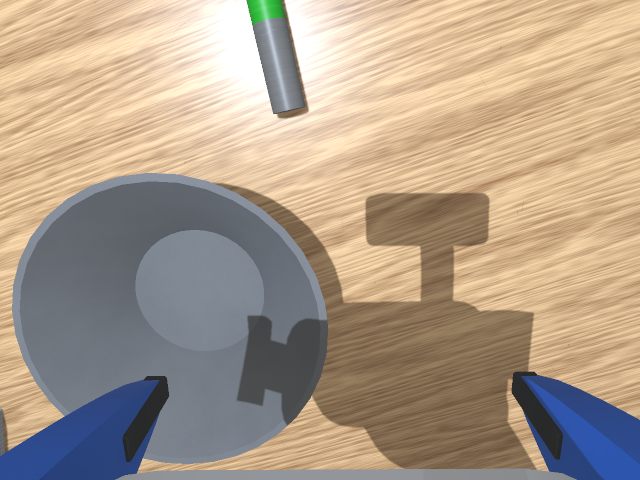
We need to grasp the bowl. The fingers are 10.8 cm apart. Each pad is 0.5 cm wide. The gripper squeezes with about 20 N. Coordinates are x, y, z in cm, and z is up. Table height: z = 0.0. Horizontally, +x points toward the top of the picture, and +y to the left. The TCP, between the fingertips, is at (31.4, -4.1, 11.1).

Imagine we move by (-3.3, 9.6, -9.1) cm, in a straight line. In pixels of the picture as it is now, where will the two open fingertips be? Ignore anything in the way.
(56, 341) and (255, 338)

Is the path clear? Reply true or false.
false

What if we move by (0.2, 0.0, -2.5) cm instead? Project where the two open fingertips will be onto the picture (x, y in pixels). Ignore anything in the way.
(192, 341) and (485, 337)

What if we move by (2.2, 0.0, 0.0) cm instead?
(162, 322) and (519, 316)

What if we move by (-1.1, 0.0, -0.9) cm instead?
(180, 399) and (497, 396)

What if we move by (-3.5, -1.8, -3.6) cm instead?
(250, 412) and (513, 409)

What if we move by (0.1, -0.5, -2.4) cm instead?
(204, 346) and (500, 342)

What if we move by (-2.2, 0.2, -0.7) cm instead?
(175, 428) and (489, 426)
